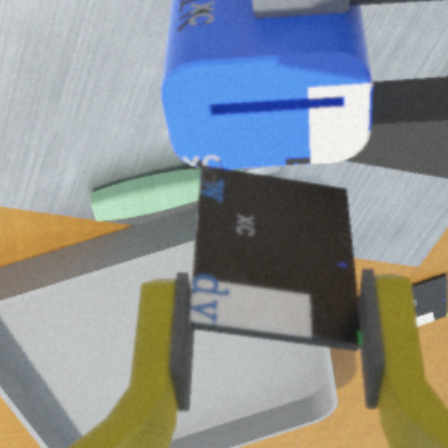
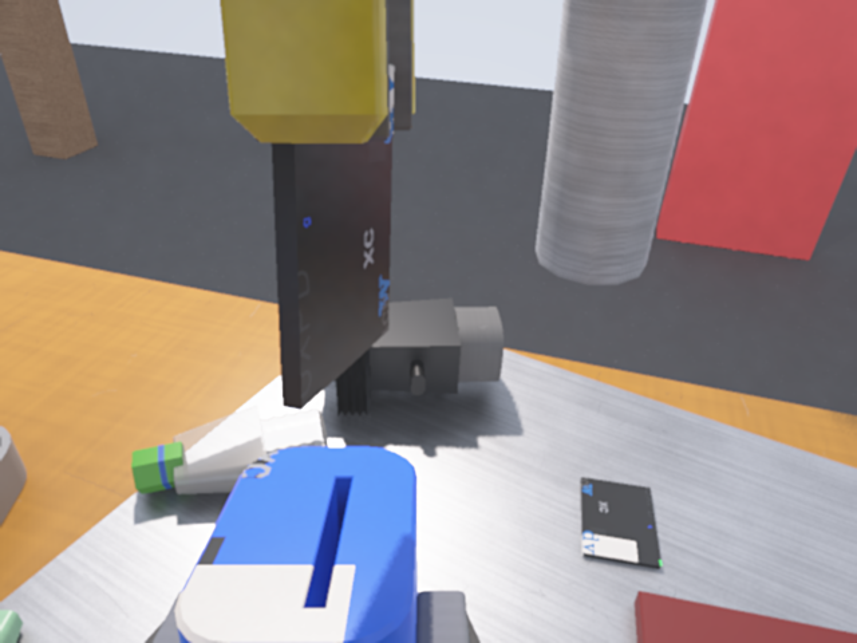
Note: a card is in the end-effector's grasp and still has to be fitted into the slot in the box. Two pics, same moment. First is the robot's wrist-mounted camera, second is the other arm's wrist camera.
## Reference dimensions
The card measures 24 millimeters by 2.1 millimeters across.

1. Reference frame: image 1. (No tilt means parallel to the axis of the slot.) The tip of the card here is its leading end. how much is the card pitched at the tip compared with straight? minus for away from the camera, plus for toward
-2°

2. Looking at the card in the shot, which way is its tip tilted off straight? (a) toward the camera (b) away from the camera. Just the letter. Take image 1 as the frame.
b

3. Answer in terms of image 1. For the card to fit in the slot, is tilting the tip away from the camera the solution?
No

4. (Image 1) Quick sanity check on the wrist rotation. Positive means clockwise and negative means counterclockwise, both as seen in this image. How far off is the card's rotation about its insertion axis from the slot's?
16°

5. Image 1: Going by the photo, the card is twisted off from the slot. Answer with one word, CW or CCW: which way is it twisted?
CW

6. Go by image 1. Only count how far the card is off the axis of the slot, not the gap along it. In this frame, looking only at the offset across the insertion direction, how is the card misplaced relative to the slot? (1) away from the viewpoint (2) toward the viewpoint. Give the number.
2

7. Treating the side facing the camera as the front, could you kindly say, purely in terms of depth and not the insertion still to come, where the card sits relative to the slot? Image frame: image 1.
In front of it

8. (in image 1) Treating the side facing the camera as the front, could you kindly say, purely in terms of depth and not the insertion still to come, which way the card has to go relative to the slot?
Toward the back

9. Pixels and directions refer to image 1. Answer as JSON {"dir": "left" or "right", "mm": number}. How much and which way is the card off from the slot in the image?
{"dir": "left", "mm": 0.8}

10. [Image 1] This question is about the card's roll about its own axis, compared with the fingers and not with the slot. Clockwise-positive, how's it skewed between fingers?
+14°

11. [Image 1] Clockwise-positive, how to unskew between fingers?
-14°

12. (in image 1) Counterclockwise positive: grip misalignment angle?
-14°
